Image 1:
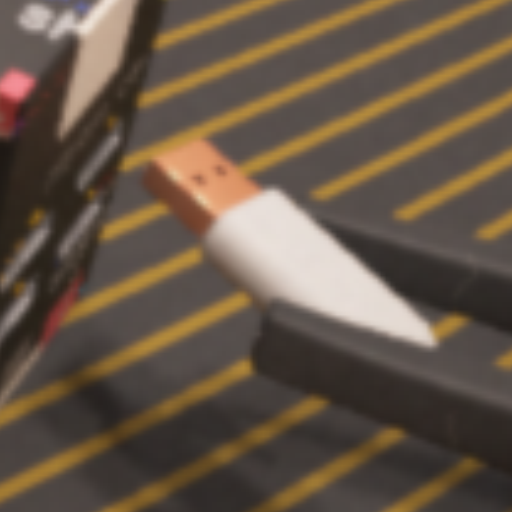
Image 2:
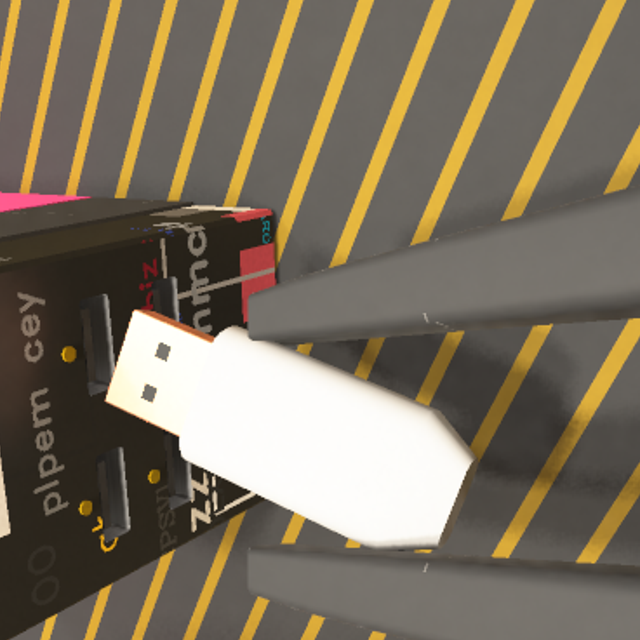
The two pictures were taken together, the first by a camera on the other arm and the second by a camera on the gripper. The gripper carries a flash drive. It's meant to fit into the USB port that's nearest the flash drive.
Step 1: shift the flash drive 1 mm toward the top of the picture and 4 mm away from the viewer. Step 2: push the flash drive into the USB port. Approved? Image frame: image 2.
Not yet. Swing the flash drive's rear end 13° toward the top of the picture and 11° toward the viewer, pivoting on its leading end. Twist it 17° anticlockwise, as seen from its rear end. Then make that move, and slide it straight in.
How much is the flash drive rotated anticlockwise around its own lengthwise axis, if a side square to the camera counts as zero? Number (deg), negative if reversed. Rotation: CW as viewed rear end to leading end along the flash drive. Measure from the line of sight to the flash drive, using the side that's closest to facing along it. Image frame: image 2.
+12
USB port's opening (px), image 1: [101, 153]
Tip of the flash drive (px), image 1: [169, 159]
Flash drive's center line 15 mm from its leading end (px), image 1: [253, 235]
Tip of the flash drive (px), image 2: [128, 355]
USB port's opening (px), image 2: [98, 344]
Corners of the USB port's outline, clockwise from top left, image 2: [78, 300], [107, 293], [116, 386], [89, 396]
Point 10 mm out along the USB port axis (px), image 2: [155, 353]
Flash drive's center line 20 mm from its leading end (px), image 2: [265, 417]
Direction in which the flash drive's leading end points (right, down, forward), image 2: [-0.85, -0.39, 0.36]
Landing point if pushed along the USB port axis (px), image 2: [76, 347]
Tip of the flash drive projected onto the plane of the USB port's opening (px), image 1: [108, 131]
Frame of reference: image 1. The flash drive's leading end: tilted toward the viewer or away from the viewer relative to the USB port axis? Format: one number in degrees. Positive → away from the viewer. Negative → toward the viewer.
+8
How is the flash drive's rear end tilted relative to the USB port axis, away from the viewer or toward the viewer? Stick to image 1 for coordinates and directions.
Toward
